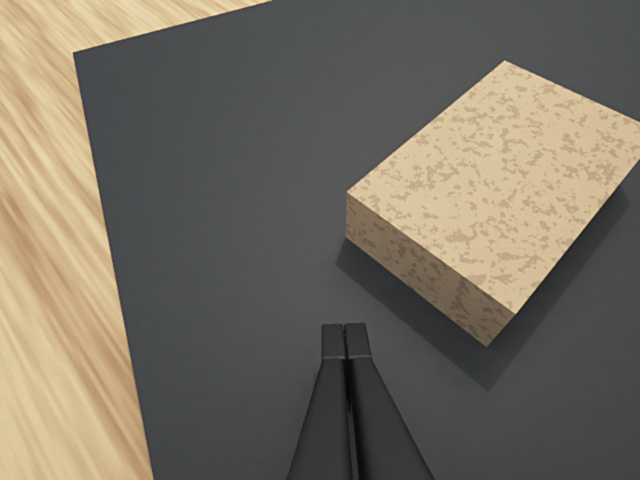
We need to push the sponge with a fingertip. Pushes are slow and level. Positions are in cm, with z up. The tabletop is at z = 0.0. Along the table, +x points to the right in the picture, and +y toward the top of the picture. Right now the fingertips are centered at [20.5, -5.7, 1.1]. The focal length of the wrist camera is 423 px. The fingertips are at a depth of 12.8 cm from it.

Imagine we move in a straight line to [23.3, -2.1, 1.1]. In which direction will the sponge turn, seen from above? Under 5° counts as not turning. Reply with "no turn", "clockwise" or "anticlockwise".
no turn

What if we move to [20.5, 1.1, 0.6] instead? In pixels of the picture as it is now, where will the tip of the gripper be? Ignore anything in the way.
[338, 187]
